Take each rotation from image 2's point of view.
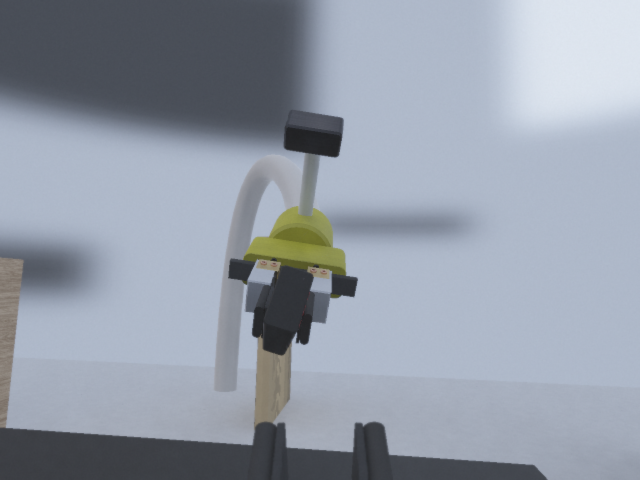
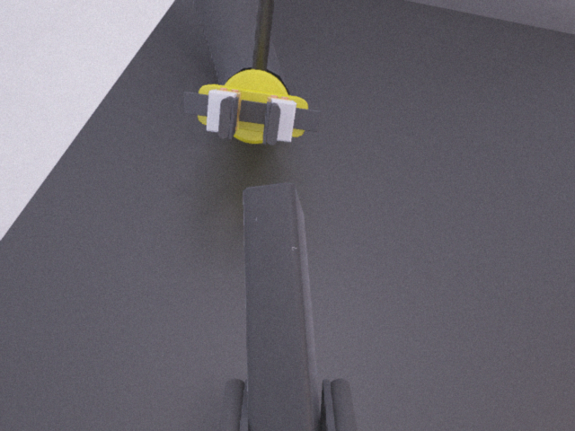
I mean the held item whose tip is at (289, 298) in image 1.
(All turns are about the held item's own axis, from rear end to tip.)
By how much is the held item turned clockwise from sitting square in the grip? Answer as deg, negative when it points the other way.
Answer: -8
